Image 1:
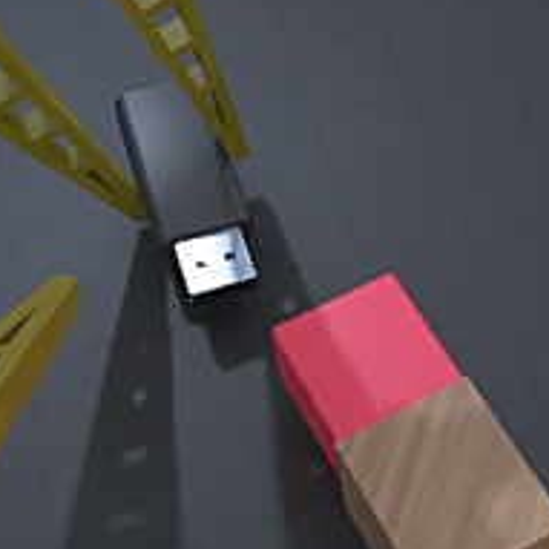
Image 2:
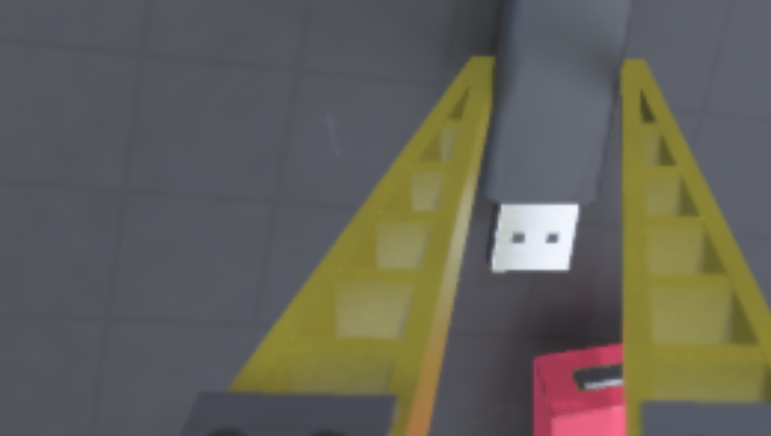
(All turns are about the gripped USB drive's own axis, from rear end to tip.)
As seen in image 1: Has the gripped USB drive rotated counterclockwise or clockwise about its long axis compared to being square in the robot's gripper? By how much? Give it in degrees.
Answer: clockwise, 17 deg
